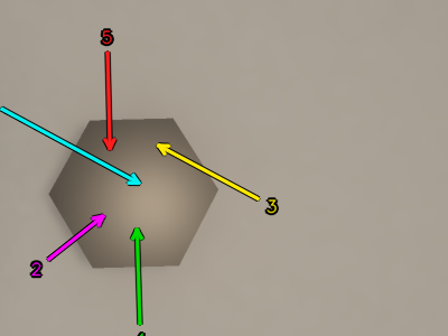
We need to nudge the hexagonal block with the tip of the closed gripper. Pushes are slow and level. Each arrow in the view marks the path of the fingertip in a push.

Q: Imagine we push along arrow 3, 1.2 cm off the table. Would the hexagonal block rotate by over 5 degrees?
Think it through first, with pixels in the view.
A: The push goes from (257, 198) to (158, 145).
In the view, it goes mostly left.
The center of mass is at (132, 192).
The push's line passes above the center of mass.
Pushing left, above the center of mass, turns it counterclockwise.
Answer: Yes.
